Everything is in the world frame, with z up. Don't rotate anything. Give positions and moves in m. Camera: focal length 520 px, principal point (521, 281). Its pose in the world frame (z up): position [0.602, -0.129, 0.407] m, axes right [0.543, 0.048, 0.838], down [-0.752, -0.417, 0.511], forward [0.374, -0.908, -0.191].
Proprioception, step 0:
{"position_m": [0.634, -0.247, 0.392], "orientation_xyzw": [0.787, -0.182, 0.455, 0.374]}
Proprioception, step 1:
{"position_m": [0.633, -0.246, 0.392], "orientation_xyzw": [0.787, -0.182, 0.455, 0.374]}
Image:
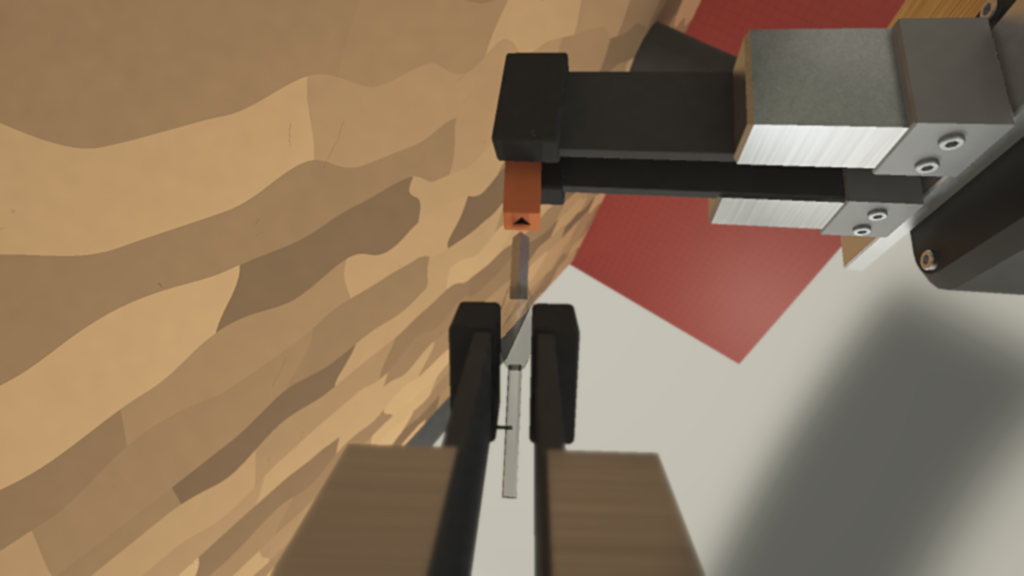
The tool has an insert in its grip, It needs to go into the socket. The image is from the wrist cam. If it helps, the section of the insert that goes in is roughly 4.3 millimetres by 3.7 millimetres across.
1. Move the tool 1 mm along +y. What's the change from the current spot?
[0.000, 0.001, 0.000]
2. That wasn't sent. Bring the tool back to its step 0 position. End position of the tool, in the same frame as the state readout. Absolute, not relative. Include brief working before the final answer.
Now at [0.633, -0.246, 0.392]
Move by [0.001, -0.001, 0.000]
x: 0.633 + 0.001 = 0.634
y: -0.246 - 0.001 = -0.247
z: 0.392 + 0.000 = 0.392
So: [0.634, -0.247, 0.392]
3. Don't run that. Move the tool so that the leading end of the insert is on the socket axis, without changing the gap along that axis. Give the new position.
[0.633, -0.243, 0.392]
